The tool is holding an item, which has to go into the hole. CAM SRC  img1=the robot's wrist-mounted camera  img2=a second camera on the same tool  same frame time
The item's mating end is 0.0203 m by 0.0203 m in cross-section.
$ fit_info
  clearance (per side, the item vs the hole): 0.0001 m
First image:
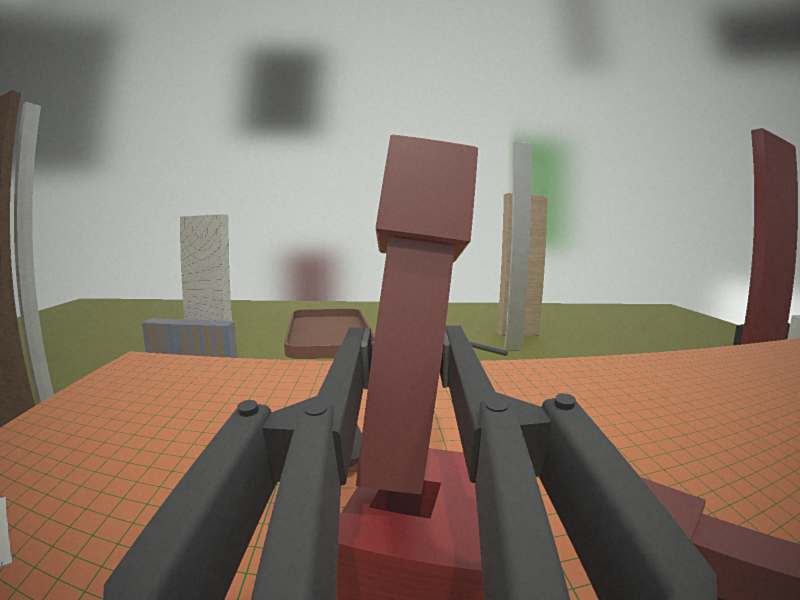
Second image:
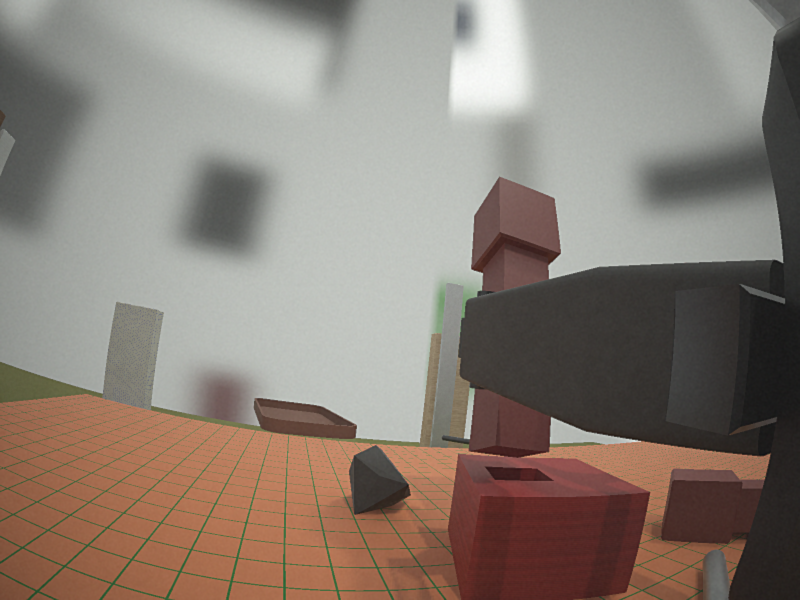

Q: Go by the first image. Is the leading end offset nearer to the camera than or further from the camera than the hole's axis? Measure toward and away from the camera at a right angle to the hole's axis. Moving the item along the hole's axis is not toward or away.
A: nearer
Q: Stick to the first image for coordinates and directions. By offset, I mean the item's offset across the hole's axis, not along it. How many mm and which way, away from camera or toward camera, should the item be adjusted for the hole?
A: 1.9 mm away from the camera.
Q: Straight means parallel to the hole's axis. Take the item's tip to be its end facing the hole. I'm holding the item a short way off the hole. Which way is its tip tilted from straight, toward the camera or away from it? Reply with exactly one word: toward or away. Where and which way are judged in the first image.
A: toward
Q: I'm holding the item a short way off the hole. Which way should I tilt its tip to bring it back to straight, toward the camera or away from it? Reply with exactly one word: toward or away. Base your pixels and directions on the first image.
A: away
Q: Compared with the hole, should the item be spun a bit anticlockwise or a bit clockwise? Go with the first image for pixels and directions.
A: clockwise
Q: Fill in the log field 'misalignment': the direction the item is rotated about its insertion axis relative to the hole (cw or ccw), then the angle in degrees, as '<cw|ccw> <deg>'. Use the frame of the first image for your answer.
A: ccw 15
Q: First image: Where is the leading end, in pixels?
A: (388, 479)
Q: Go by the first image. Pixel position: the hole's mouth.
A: (406, 495)
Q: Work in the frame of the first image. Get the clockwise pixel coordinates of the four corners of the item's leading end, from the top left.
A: (360, 465), (417, 472), (421, 494), (355, 486)
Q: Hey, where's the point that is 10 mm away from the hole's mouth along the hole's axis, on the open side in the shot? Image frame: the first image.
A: (407, 472)
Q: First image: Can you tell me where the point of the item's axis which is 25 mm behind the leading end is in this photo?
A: (398, 407)
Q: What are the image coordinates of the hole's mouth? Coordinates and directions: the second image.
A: (517, 473)
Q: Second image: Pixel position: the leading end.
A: (507, 452)
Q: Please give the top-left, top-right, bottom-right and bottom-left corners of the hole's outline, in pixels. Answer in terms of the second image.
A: (484, 466), (536, 468), (554, 481), (494, 479)
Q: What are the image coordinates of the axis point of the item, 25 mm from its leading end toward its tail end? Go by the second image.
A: (512, 382)
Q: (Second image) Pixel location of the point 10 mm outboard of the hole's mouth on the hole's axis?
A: (521, 446)
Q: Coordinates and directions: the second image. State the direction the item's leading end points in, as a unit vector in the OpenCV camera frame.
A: [-0.16, 0.86, -0.48]
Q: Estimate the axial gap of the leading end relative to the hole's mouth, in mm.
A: 8.2
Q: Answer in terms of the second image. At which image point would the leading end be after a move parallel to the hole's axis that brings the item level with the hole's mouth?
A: (504, 475)
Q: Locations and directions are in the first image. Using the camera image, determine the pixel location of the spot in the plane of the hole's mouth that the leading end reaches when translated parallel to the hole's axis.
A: (388, 498)
